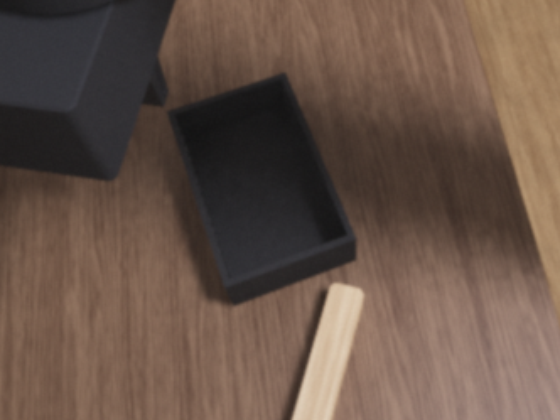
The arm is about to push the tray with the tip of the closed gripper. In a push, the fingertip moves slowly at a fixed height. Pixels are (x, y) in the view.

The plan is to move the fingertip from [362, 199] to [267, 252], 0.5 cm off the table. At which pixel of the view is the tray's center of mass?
[261, 188]

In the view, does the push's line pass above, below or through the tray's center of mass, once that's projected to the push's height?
Below it

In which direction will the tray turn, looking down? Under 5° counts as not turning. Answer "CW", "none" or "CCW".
CW
